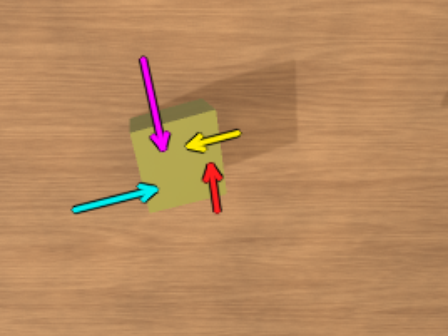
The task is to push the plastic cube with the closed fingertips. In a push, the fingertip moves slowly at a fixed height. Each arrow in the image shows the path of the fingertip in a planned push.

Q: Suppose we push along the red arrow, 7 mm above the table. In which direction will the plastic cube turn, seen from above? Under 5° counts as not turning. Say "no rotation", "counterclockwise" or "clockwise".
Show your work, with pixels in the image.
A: The push goes from (217, 210) to (210, 165).
In the image, it goes mostly up.
The center of mass is at (176, 154). Projected to the push's height, it's at (173, 148).
The push's line passes right of the center of mass.
Pushing up, right of the center of mass, turns it counterclockwise.
Answer: counterclockwise
